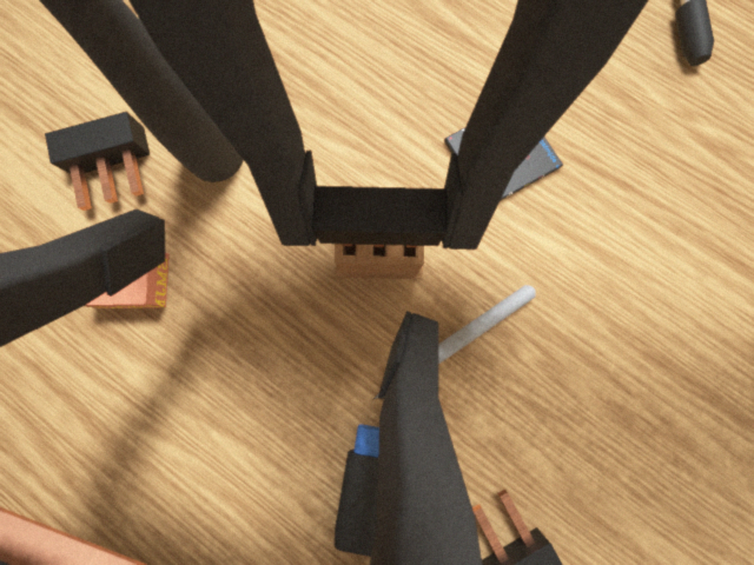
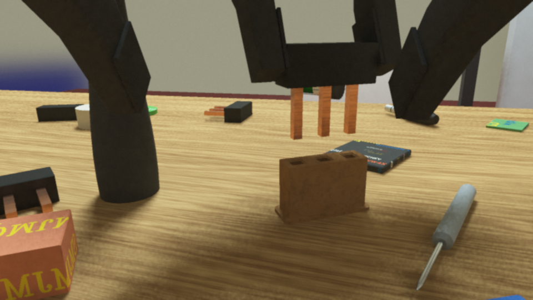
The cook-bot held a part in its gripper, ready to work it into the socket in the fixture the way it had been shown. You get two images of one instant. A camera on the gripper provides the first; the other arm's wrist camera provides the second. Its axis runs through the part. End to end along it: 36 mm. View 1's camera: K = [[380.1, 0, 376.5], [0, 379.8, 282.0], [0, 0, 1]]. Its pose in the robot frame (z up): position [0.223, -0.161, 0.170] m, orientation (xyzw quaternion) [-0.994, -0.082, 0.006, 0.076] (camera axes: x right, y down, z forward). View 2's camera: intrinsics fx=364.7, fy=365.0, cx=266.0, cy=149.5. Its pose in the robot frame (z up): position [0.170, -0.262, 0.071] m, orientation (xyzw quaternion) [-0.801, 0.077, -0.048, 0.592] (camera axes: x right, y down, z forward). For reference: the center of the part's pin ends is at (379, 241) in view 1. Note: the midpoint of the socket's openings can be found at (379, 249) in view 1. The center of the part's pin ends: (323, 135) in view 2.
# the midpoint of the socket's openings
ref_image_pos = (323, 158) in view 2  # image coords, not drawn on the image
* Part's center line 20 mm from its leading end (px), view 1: (379, 225)
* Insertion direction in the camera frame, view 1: [0.00, 0.15, 0.99]
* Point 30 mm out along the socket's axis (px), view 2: (326, 85)
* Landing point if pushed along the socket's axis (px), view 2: (322, 158)
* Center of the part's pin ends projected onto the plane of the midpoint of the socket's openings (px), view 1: (379, 248)

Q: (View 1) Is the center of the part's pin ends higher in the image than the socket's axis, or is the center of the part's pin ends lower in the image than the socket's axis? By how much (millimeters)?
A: 1 mm higher

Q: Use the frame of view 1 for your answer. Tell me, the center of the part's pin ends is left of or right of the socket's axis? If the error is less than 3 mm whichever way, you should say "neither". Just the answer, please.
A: neither

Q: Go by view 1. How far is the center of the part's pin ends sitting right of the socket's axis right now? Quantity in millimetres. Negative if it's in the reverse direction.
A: 0
